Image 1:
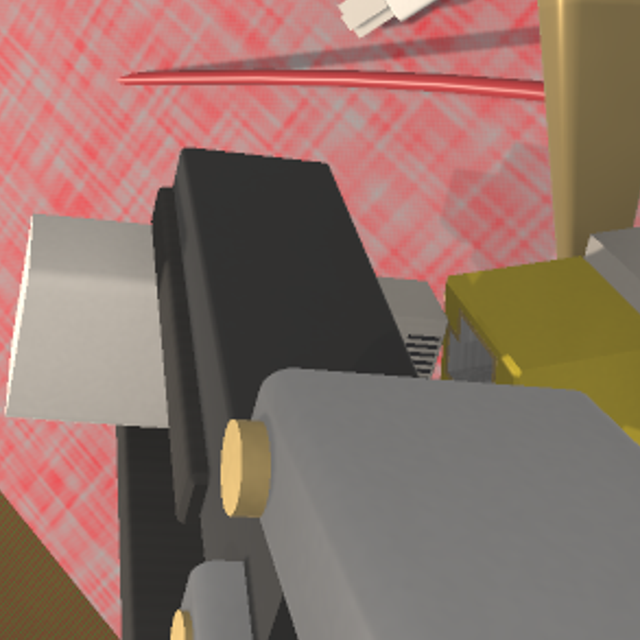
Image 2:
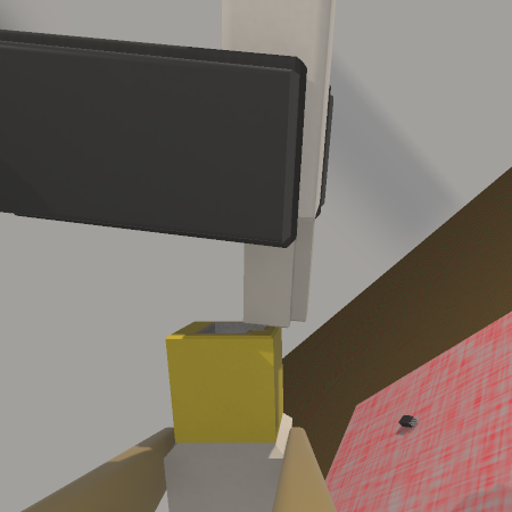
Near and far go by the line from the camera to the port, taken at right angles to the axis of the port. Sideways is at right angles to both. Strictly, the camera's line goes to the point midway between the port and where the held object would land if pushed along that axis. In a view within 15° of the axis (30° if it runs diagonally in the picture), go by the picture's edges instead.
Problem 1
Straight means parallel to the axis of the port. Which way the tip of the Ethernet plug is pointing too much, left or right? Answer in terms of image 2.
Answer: It points too much to the left.
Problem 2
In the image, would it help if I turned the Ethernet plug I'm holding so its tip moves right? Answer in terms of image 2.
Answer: Yes
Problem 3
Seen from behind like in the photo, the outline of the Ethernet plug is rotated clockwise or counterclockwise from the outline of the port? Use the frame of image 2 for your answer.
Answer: clockwise
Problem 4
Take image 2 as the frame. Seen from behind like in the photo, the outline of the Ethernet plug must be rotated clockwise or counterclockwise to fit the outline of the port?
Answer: counterclockwise
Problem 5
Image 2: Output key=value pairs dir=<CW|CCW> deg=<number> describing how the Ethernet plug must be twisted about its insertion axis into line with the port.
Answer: dir=CCW deg=2
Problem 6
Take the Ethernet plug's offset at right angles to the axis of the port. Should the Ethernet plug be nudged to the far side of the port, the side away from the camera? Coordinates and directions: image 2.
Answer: Yes
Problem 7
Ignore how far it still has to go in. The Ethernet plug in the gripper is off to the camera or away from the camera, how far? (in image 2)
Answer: To the camera, 1.1 mm.
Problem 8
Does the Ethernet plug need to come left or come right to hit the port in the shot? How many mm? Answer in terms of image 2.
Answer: Left, 6.6 mm
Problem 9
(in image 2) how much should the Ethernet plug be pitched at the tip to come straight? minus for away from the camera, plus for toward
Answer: +12°
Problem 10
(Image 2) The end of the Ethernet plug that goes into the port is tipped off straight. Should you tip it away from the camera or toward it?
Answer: toward
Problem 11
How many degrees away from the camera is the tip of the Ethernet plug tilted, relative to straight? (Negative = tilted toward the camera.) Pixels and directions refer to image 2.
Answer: 12°
